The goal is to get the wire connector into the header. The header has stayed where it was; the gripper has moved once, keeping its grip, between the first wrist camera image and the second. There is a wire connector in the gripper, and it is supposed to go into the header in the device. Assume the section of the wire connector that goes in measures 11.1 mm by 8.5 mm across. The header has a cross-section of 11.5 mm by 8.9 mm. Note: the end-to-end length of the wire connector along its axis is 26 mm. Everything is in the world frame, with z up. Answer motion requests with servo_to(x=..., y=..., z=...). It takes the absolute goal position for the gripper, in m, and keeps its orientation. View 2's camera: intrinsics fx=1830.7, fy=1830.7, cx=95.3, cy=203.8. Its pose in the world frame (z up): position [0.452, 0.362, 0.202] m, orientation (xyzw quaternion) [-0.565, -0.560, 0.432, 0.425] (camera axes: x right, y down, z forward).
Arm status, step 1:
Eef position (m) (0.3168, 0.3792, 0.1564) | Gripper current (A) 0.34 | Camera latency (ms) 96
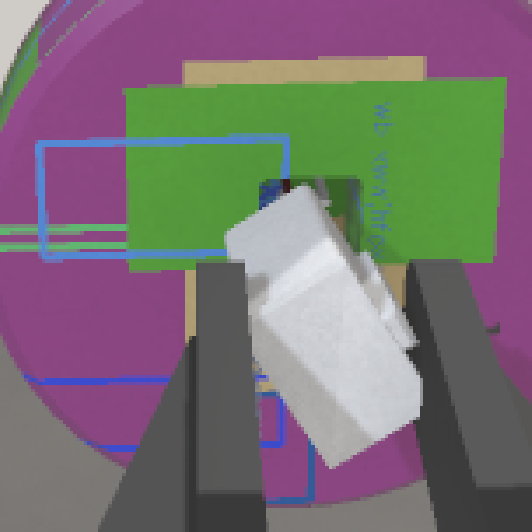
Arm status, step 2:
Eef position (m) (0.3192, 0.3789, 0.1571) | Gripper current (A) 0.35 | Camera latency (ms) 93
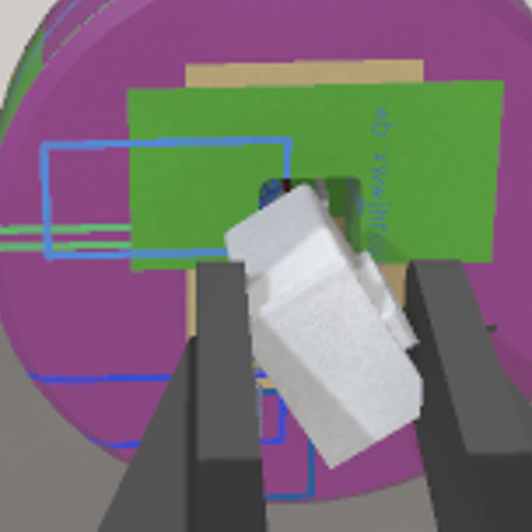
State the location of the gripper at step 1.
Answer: (0.3168, 0.3792, 0.1564)
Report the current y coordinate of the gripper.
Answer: 0.3789
